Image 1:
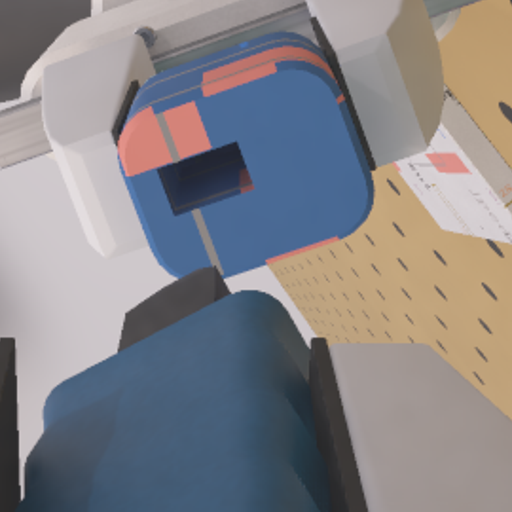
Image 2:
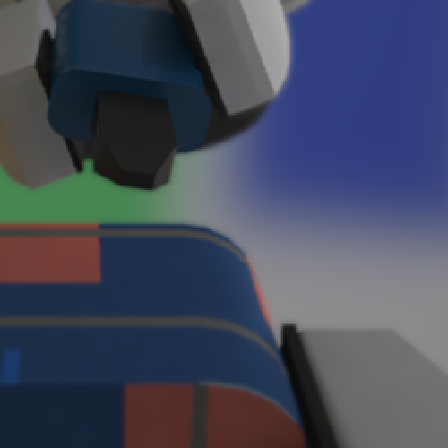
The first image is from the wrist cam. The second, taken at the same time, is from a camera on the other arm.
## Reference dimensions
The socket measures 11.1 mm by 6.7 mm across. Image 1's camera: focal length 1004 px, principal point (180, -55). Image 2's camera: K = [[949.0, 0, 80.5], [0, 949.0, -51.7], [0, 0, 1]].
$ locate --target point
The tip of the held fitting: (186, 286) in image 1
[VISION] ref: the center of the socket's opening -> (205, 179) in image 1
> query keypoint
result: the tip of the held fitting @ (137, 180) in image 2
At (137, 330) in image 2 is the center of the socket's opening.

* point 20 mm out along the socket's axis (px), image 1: (201, 238)
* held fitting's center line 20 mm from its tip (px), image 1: (177, 393)
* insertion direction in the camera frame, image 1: [0.05, -0.10, 0.99]
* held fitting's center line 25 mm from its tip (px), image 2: (127, 97)
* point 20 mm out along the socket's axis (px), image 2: (127, 213)
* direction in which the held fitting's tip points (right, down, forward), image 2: [0.00, 0.24, -0.97]
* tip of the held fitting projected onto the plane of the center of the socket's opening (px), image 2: (156, 338)
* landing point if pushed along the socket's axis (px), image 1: (195, 189)

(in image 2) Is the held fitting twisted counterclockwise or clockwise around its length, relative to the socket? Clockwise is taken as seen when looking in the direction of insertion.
counterclockwise

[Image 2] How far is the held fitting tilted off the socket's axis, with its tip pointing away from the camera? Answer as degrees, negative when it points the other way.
0

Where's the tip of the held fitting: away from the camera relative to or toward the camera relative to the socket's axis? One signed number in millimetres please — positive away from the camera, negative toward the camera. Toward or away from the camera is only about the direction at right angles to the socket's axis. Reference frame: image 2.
1.0

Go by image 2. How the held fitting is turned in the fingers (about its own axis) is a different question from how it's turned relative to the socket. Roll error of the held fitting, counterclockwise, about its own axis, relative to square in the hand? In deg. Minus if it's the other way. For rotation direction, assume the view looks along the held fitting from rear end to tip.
30

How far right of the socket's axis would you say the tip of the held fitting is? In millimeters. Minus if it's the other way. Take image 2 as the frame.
1.6

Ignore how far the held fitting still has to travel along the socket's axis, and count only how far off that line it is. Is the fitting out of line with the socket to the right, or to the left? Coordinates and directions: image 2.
right
